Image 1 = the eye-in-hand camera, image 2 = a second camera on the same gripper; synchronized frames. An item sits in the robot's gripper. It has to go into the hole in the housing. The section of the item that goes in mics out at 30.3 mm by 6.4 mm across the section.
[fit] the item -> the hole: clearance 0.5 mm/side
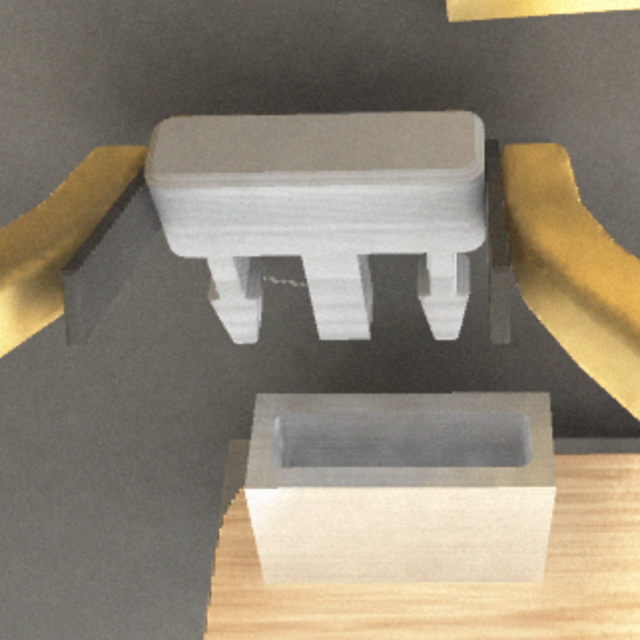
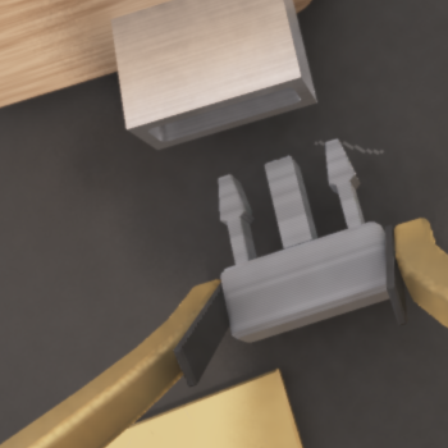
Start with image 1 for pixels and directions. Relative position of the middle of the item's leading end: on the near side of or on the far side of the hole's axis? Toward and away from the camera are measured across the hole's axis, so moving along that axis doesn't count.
Far side
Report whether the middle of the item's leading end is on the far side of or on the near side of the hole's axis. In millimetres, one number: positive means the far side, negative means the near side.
12
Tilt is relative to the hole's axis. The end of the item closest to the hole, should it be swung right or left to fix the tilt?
It should be swung left.
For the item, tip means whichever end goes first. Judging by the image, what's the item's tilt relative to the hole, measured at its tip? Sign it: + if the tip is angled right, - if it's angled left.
3°
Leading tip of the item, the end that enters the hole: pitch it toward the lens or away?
Toward the lens
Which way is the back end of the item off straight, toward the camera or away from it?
Toward the camera, by 4°.
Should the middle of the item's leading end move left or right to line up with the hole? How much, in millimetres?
6 mm right
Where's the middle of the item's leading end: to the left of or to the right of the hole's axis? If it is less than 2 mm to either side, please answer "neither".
Left
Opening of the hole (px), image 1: [402, 439]
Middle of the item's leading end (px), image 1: [347, 318]
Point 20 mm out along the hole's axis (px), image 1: [399, 345]
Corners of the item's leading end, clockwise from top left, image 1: [239, 297], [458, 293], [458, 339], [232, 343]
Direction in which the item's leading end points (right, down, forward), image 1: [0.02, 0.67, 0.74]
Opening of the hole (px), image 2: [225, 115]
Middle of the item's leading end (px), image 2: [281, 164]
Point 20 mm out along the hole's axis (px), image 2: [242, 205]
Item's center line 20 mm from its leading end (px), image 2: [302, 248]
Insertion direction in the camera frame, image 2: [-0.24, -0.93, 0.27]
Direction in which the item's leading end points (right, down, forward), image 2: [-0.27, -0.90, 0.35]
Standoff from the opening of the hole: 9 mm
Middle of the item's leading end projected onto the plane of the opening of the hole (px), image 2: [273, 125]
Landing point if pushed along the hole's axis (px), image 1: [350, 361]
